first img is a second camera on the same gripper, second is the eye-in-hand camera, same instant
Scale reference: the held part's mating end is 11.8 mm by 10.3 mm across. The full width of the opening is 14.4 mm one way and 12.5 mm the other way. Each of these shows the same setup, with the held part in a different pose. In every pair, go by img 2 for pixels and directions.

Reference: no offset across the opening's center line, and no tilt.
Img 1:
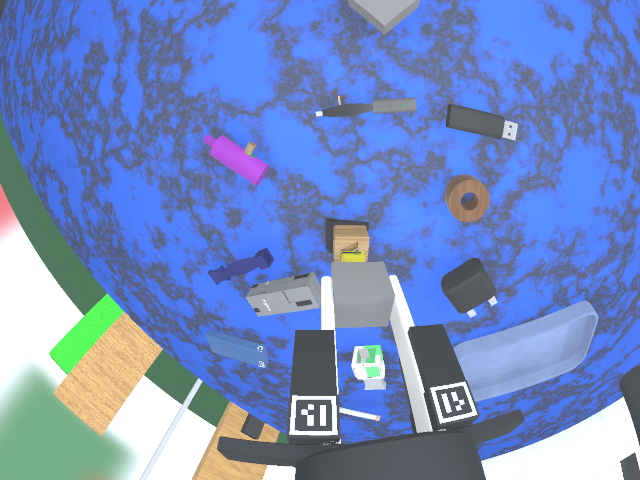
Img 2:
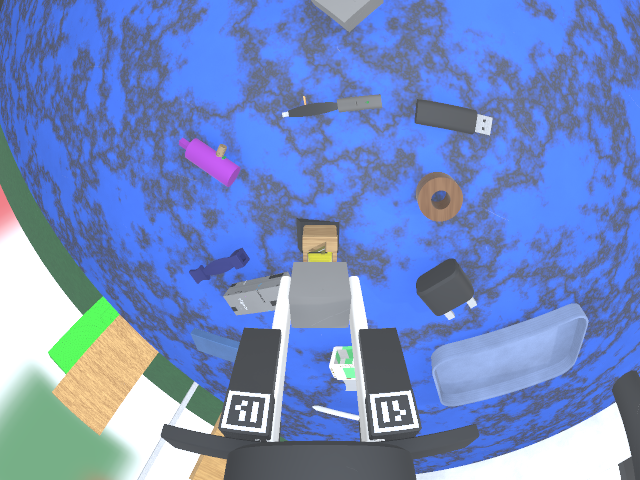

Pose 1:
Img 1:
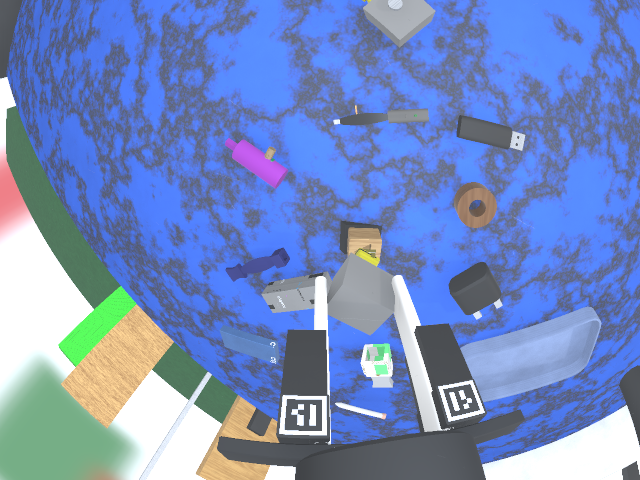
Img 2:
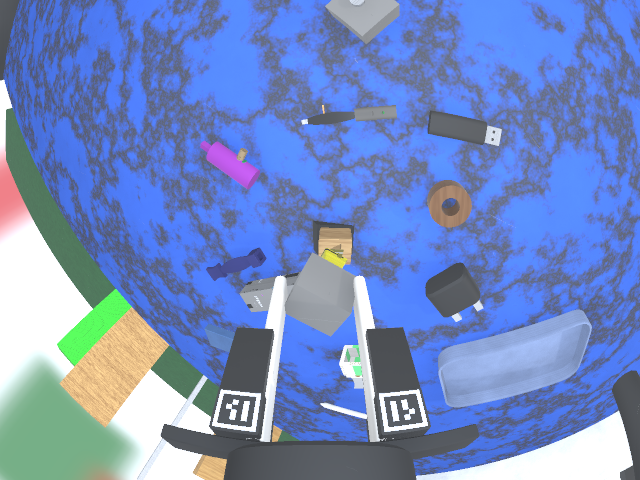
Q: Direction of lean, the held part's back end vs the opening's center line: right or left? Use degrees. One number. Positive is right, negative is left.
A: -10.6
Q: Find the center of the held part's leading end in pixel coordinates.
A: (335,253)
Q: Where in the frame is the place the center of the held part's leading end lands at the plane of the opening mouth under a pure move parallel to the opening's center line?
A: (335,245)
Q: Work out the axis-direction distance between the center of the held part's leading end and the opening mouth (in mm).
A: 11.1 mm
